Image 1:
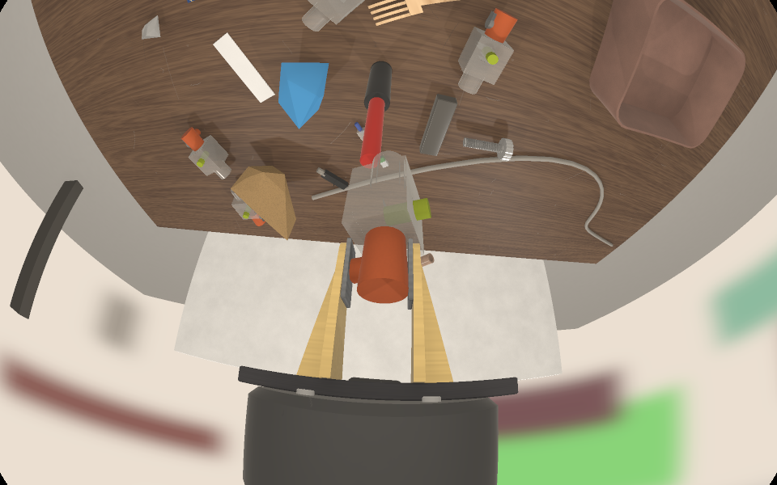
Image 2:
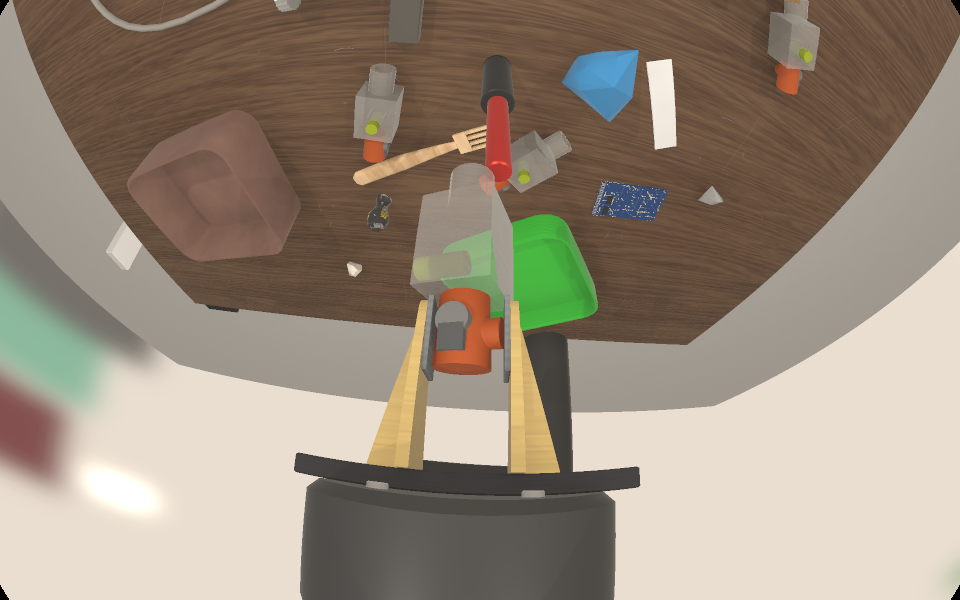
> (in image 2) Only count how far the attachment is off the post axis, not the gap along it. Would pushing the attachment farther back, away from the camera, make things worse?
Yes
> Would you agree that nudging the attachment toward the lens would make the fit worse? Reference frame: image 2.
No
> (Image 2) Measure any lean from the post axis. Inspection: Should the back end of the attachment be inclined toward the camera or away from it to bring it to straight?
The back end should be inclined 8° toward the camera.
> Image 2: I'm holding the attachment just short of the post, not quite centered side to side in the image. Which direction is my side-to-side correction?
Rightward.
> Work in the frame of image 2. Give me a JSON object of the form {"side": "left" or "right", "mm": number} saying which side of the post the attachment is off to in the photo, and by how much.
{"side": "left", "mm": 10}
